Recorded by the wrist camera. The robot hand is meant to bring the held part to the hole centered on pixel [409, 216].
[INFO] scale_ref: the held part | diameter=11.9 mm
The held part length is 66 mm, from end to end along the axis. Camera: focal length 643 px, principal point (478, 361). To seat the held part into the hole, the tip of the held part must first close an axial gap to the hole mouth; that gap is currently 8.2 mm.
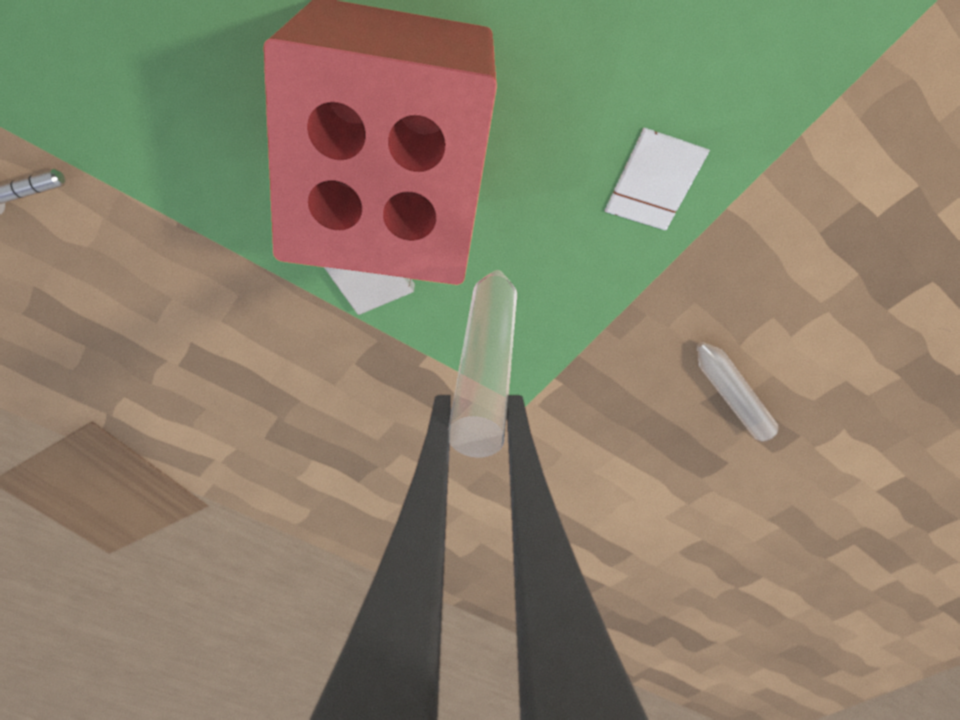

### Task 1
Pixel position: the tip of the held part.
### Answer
(497, 274)

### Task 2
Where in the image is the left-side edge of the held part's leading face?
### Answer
(492, 273)

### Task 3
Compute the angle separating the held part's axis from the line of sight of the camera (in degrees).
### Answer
30.8°

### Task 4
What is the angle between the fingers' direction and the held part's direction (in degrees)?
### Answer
5.2°

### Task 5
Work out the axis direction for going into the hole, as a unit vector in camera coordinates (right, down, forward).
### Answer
[0.00, -0.62, 0.78]

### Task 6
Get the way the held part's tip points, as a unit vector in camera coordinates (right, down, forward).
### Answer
[0.09, -0.62, 0.78]

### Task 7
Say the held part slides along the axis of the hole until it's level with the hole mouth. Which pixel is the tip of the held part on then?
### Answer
(496, 260)

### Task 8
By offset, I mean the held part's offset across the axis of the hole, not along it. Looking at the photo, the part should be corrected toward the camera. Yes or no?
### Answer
Yes

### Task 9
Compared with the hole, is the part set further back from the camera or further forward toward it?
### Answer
Further back

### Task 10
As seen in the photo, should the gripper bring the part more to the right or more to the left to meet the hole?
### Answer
It should bring it more to the left.

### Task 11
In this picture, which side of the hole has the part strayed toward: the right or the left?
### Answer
It has strayed toward the right.

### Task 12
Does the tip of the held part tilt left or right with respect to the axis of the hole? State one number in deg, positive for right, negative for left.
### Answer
+5.2

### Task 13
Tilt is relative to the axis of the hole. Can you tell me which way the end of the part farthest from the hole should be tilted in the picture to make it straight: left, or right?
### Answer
Right
